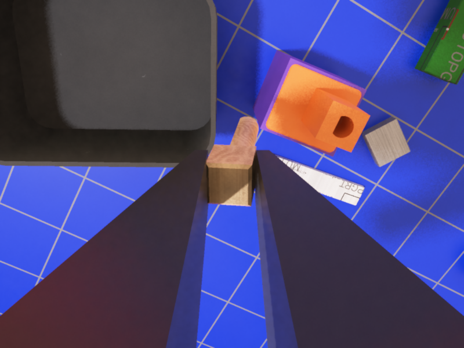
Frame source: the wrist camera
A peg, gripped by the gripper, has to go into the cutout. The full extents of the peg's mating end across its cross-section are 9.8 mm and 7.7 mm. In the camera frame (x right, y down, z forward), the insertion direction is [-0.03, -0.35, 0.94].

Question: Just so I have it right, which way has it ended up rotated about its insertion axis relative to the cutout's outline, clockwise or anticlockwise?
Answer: Anticlockwise

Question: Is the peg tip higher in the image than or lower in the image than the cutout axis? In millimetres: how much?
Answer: Higher, 3.1 mm

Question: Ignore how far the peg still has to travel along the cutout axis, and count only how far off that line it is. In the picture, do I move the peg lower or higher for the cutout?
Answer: Move it lower in the picture.

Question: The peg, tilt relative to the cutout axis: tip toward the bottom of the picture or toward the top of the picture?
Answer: Up

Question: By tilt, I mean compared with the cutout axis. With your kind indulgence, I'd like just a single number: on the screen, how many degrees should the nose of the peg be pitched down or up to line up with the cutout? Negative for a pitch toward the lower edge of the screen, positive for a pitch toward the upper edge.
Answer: -4.2°

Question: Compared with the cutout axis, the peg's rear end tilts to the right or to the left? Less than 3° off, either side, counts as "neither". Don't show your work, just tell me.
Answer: Left

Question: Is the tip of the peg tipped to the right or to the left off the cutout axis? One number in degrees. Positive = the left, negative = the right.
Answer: -9.1

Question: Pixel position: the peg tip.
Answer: [246, 127]

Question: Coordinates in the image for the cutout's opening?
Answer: [342, 127]

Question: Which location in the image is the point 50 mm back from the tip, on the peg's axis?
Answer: [230, 179]

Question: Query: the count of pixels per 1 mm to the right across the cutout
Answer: 2.2

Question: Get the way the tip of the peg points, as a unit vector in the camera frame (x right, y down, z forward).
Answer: [0.13, -0.42, 0.90]

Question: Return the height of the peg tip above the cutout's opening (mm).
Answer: 12.1 mm

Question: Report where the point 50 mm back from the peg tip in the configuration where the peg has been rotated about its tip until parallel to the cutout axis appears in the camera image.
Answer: [256, 168]

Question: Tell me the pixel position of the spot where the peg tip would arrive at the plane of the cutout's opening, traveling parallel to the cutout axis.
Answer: [245, 120]
